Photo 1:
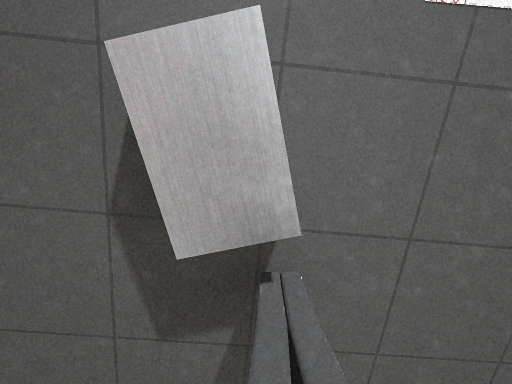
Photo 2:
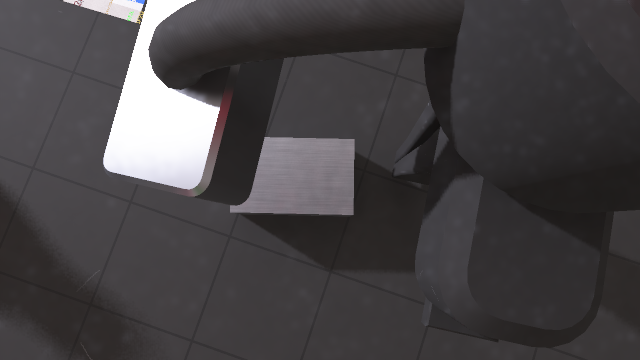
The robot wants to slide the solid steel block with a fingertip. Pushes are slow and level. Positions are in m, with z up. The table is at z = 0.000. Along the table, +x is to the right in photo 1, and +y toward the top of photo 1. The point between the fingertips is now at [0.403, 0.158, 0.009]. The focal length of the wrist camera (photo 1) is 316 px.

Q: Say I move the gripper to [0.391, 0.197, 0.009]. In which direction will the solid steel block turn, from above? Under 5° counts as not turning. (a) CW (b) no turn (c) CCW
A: b

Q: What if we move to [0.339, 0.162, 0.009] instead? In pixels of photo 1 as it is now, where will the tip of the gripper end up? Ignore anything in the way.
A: [108, 289]

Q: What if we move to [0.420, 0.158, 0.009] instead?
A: [322, 294]
